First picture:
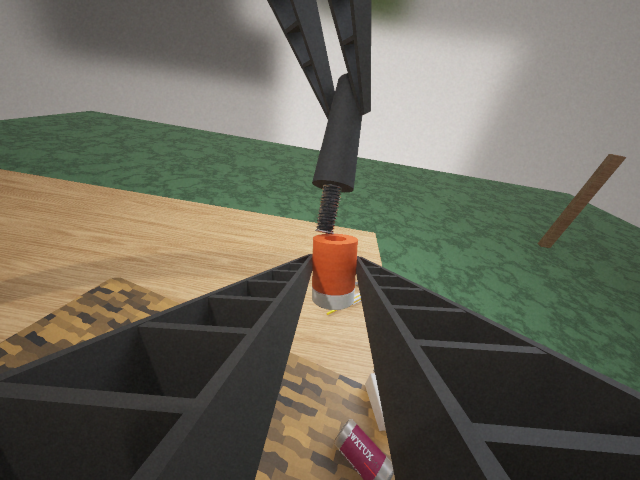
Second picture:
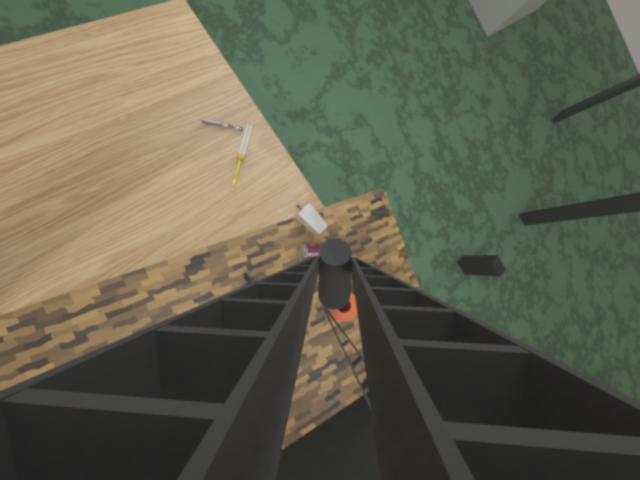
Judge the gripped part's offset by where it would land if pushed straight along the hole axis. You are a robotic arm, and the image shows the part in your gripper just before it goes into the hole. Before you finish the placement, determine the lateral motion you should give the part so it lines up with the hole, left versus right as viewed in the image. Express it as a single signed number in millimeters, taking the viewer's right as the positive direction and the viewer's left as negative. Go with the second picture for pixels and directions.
+7.5 mm
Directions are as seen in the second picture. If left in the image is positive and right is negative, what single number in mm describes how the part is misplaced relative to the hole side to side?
+7.5 mm
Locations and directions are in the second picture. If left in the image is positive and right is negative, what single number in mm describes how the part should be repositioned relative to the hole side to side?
-7.5 mm
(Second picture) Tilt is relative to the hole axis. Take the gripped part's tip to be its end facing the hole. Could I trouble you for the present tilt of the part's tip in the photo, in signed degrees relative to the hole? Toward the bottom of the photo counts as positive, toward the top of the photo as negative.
+17°
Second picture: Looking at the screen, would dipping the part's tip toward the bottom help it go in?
No
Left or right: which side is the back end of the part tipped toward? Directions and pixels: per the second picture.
Left
